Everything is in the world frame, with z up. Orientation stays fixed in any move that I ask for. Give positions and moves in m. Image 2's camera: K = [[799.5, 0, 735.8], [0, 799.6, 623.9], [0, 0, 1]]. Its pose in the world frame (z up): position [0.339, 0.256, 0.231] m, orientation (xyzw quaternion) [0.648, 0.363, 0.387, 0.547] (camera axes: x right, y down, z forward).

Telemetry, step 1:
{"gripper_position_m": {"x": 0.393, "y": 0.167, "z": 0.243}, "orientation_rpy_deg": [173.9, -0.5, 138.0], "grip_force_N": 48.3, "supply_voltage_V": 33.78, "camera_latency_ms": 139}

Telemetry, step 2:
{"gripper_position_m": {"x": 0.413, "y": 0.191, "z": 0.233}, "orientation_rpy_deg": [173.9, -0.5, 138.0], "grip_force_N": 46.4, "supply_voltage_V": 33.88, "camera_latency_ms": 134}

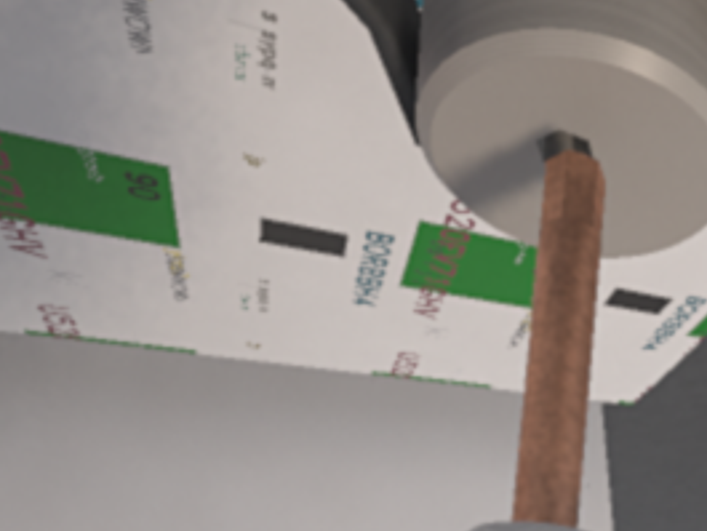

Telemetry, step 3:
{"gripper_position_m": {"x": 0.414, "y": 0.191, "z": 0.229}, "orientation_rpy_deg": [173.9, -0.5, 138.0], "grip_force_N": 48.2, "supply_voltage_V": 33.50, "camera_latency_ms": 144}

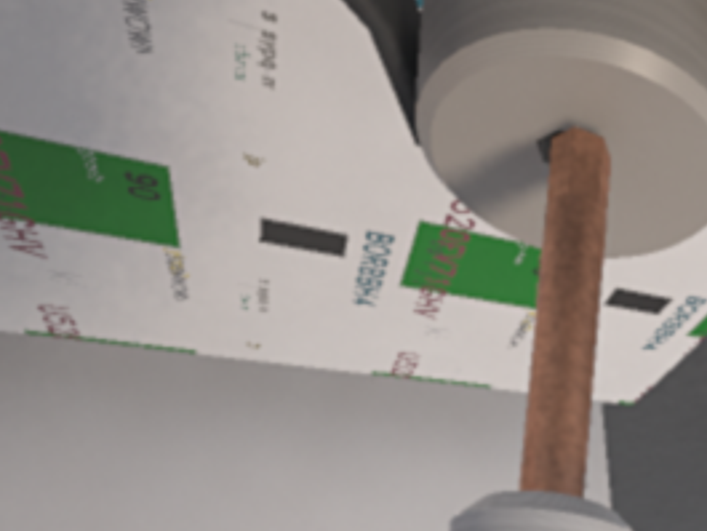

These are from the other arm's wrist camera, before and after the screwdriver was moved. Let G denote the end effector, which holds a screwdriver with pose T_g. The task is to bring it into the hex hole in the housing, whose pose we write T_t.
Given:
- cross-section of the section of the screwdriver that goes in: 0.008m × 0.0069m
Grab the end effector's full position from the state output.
{"x": 0.414, "y": 0.191, "z": 0.229}

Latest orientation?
[173.9, -0.5, 138.0]

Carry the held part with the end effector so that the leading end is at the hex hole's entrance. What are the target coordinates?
{"x": 0.415, "y": 0.187, "z": 0.228}

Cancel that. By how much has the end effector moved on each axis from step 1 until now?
{"x": 0.021, "y": 0.024, "z": -0.014}

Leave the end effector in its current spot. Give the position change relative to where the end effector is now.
{"x": 0.000, "y": 0.000, "z": 0.000}
